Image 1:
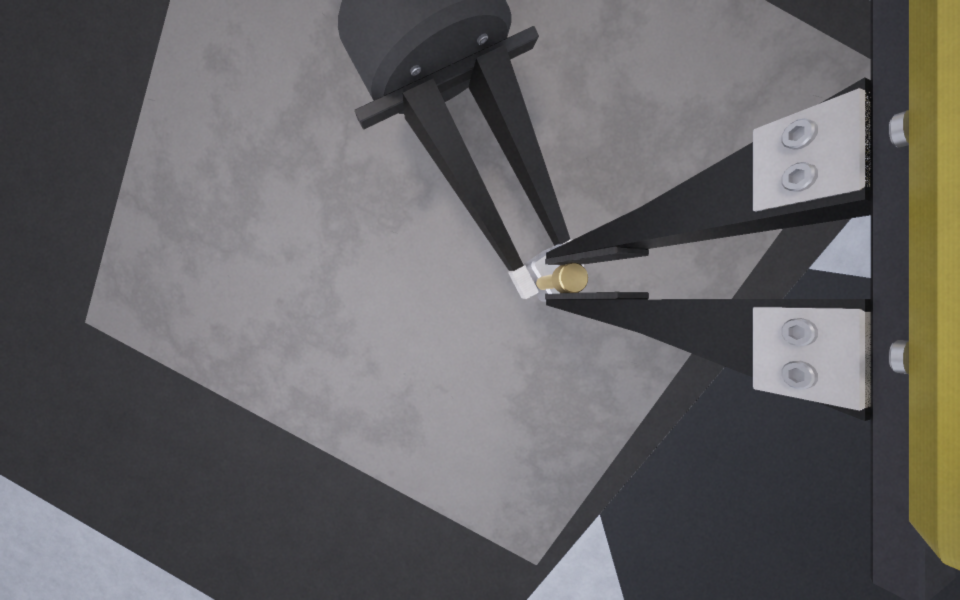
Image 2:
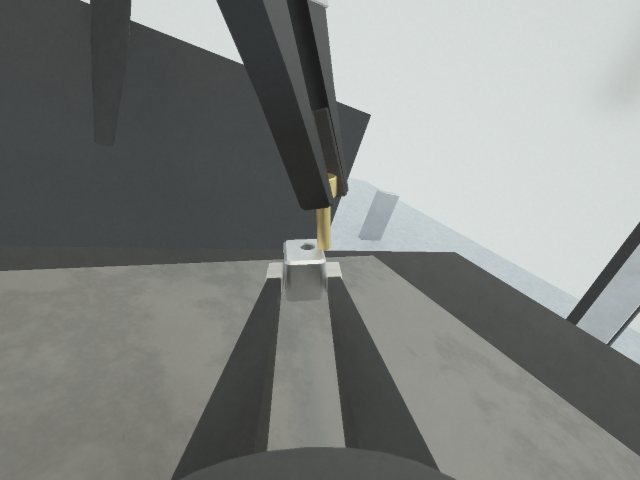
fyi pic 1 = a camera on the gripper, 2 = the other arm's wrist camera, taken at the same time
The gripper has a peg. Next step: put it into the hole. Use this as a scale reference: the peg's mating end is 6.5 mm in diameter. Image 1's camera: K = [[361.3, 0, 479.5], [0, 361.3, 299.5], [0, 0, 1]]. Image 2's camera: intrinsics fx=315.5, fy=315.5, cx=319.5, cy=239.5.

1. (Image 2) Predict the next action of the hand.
Tilt the peg's back end 2° right, pivoting on its leading end. Move the peg 8.2 mm left and 2.5 mm to the far side. Then push it straight in.
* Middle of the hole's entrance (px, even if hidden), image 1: (558, 280)
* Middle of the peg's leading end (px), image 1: (542, 283)
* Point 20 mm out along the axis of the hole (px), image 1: (575, 277)
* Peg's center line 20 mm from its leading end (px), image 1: (558, 280)
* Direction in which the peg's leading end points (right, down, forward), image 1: [-0.17, 0.01, 0.99]
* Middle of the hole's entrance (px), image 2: (307, 246)
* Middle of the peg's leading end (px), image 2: (323, 247)
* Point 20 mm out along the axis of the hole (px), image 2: (307, 208)
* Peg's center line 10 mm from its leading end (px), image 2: (323, 229)
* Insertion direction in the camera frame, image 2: [-0.02, 0.89, 0.46]
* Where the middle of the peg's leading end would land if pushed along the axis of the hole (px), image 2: (323, 248)
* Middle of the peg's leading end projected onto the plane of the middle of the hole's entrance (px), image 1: (542, 283)

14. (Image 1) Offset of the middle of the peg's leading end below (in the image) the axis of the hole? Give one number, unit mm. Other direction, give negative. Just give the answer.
0.2
